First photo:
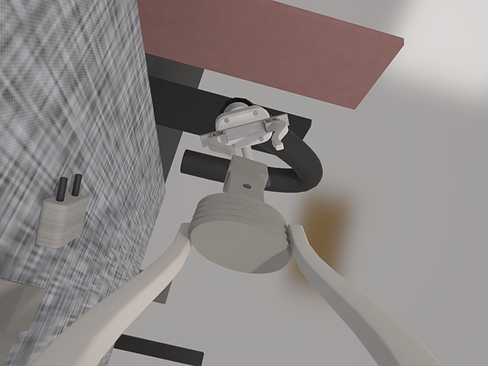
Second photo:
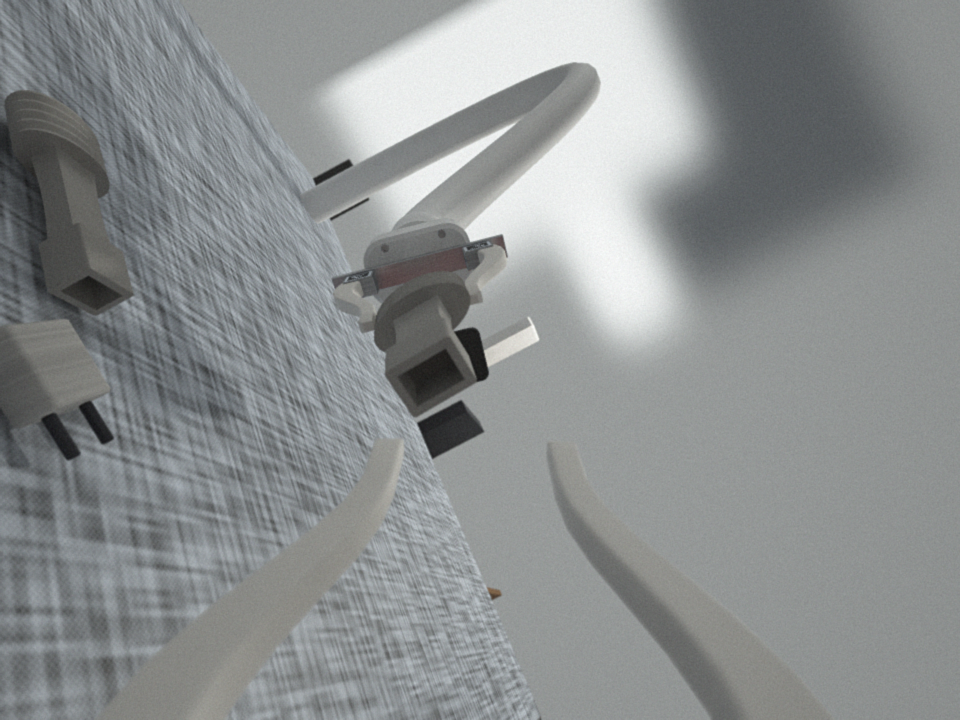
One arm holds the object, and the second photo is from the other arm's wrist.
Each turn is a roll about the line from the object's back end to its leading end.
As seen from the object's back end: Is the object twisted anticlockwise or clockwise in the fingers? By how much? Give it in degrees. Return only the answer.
Clockwise, 16 deg

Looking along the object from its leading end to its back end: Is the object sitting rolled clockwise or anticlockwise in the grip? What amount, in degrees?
Anticlockwise, 16 deg
